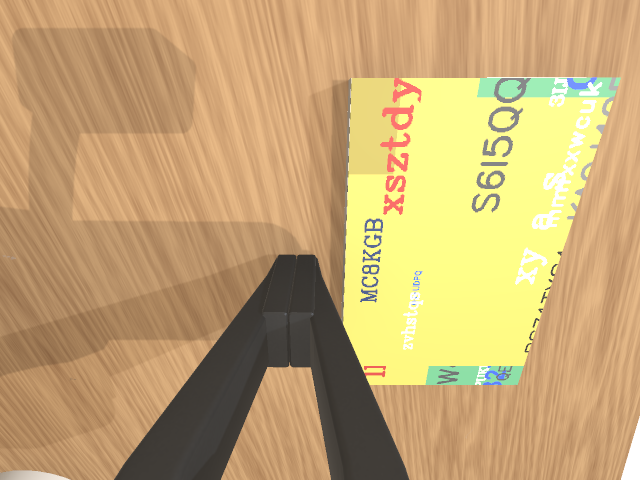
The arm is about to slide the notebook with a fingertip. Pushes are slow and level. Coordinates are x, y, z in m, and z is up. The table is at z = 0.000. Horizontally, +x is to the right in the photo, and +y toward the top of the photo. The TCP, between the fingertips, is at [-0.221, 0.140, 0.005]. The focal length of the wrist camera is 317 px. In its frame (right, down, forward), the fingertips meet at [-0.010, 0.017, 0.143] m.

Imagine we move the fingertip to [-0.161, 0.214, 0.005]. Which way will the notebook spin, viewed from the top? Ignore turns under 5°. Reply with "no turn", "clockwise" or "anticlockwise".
clockwise

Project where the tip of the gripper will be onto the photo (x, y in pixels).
[458, 97]
